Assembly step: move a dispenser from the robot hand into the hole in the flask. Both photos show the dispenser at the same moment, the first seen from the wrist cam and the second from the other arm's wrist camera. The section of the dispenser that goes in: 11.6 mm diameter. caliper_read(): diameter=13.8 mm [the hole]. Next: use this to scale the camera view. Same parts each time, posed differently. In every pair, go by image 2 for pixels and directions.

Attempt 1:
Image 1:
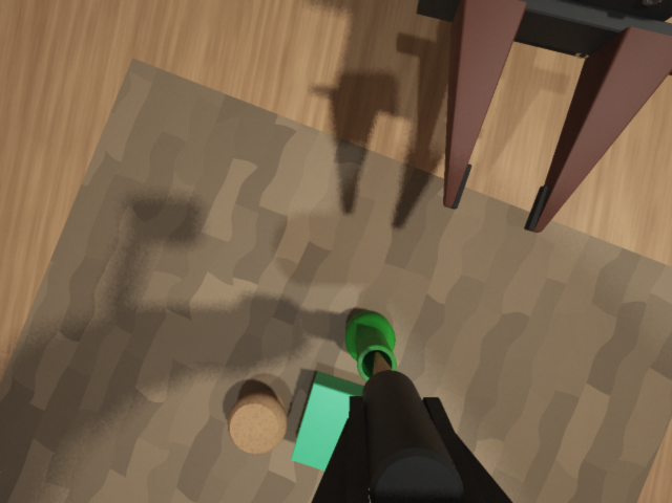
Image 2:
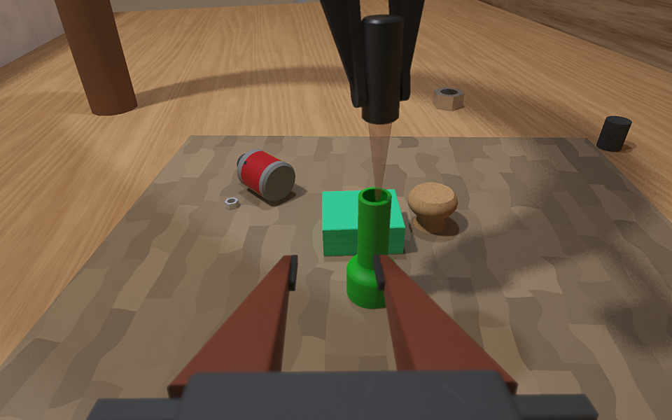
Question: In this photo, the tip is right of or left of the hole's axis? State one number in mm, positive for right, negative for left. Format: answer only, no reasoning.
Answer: +1.8
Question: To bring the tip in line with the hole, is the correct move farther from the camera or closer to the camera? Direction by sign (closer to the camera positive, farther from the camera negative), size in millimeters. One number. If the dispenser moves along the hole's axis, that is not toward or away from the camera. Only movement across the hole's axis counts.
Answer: -4.6
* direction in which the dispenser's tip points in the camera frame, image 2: [0.04, 0.84, 0.54]
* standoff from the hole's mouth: 0.4 mm

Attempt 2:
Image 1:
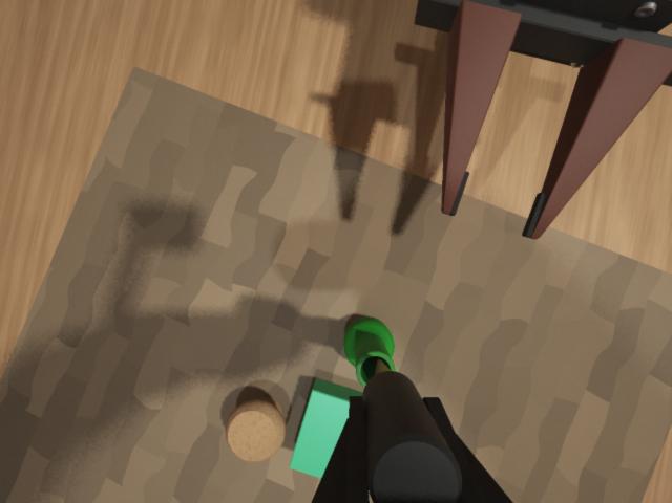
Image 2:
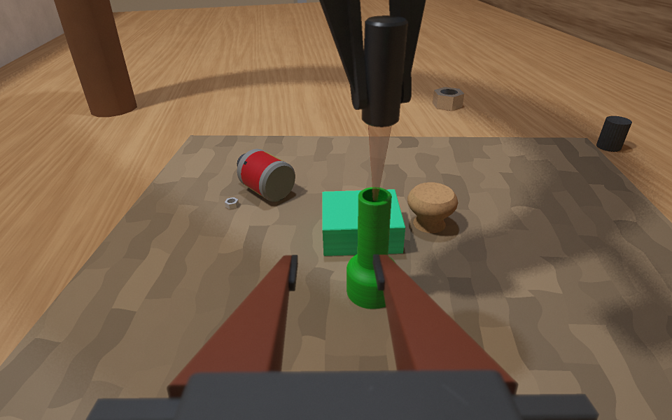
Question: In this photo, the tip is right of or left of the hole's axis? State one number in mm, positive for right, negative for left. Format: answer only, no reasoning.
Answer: +0.2
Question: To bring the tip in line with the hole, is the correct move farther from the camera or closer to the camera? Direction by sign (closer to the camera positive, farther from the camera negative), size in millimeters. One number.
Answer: -4.6
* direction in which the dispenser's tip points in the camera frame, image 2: [0.01, 0.82, 0.58]
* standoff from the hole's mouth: 0.2 mm

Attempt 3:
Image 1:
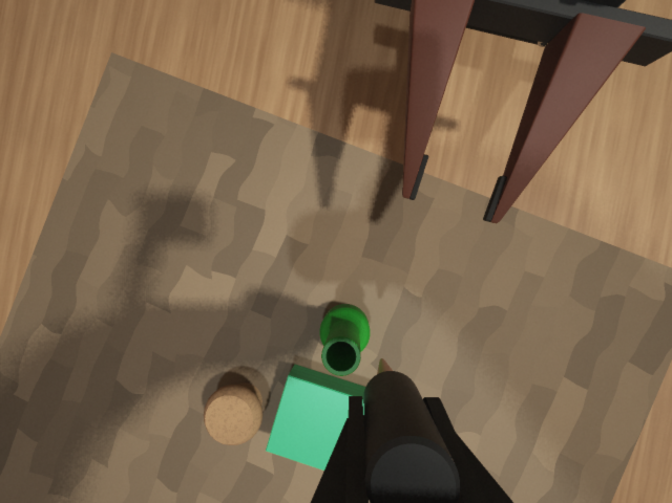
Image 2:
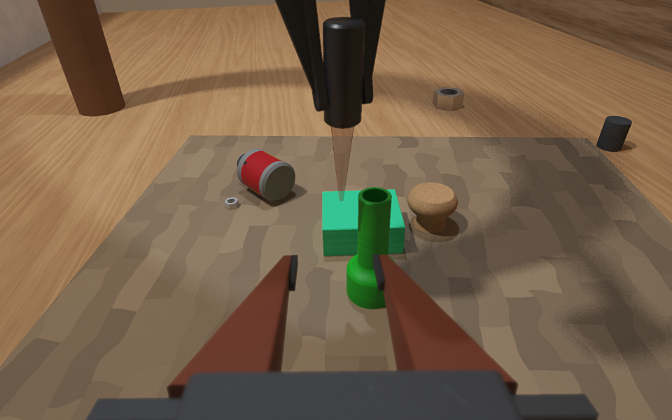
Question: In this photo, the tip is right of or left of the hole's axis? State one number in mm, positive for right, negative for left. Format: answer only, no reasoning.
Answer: -17.8
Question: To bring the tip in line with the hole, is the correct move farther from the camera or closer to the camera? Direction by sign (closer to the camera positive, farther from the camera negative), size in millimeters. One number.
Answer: -5.1
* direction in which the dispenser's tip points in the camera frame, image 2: [0.00, 0.81, 0.59]
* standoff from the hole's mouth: 0.2 mm
